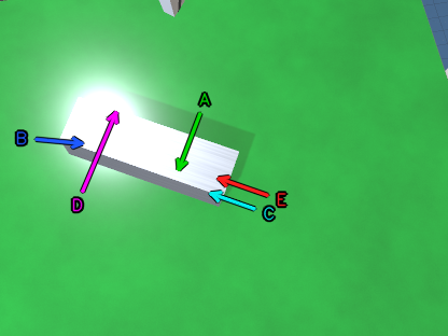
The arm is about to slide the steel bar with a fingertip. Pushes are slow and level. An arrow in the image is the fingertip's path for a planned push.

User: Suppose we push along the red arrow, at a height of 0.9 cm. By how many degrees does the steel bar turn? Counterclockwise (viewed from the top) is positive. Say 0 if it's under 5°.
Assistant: 0
